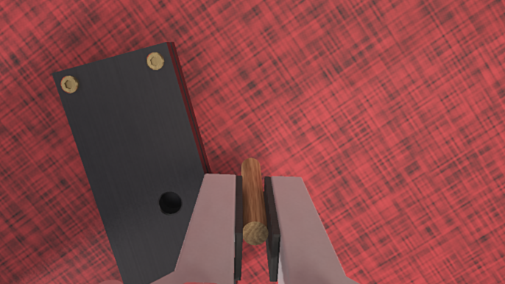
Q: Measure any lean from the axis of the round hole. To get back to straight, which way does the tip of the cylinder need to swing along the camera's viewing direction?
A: Away from the camera
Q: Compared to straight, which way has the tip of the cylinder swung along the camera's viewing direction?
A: Toward the camera
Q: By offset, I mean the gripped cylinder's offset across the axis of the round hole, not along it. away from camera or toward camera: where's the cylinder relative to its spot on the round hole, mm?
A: toward camera, 26.6 mm
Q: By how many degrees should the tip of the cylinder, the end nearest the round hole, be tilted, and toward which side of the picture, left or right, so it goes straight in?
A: 3° to the right
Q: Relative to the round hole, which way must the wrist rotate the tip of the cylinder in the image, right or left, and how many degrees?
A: Right, 3 degrees
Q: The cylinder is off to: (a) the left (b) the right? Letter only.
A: b
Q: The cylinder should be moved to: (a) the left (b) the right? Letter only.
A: a
